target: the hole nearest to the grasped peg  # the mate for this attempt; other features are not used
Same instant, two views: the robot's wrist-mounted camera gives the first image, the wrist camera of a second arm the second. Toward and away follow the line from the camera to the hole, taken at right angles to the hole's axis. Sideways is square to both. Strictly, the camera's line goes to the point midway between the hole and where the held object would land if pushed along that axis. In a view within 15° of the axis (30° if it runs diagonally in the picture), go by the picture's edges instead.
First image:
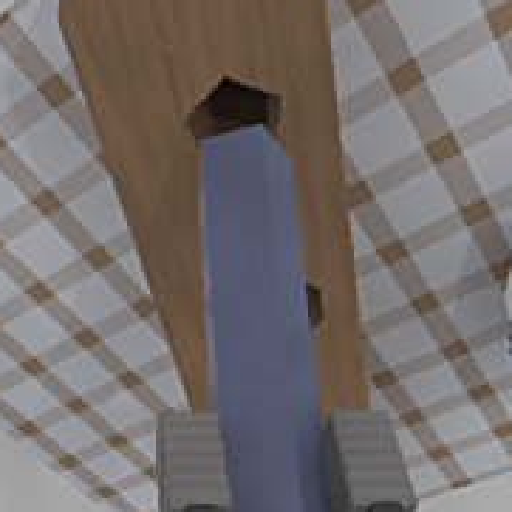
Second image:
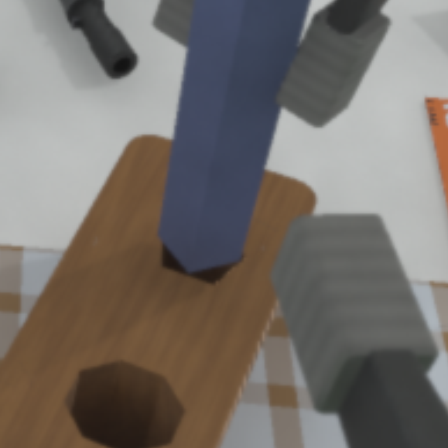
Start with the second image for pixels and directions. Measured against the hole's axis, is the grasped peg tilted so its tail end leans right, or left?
Left
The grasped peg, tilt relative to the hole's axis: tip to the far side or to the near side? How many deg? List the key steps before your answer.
If it were straight, the grasped peg would be seen about 47° from end-on
It's seen about 32° from end-on
Its tail end leans 47 - 32 = 15° to the near side, so its tip points to the far side
Answer: 15 degrees to the far side
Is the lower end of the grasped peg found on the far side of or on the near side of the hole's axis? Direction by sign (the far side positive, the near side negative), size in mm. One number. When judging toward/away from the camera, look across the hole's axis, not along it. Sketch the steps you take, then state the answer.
The second image: tip at [202, 237], hole at [199, 251]
The first image: tip at [239, 160], hole at [235, 126]
Let g be the gap along the axis, d the offset away from the second image's camera, and s the offset to the right in the second image
s ≈ -0.2 mm
In the second image it looks 3.0 mm out along the axis: 0.72 g + 0.7 d = 3.0
In the first image it looks 6.0 mm out along the axis: 0.51 g - 0.83 d - 0.22 s = 6.0
Solving: g = 7.0 mm, d = -2.9 mm
Answer: -2.9
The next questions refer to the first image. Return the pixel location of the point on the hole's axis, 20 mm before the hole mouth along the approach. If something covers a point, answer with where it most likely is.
[237, 190]
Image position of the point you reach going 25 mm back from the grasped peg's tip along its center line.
[249, 274]
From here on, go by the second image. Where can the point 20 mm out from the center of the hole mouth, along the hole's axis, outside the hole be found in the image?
[219, 182]
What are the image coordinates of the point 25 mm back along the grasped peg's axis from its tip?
[216, 170]
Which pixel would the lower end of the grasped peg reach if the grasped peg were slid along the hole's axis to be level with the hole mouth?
[195, 259]
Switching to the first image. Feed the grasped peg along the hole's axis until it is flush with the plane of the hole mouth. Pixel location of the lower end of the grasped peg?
[238, 139]
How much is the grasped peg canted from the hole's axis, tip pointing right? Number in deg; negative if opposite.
-2
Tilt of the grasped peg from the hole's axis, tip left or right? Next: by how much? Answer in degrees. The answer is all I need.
2 degrees left
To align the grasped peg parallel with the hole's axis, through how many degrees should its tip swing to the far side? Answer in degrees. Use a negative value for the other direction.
15
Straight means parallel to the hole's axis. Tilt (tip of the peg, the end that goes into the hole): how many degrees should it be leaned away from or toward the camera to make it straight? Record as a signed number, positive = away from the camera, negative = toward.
15°
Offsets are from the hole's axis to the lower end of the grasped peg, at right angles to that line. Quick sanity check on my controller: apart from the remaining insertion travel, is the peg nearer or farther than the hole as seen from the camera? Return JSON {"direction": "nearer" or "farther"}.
{"direction": "farther"}
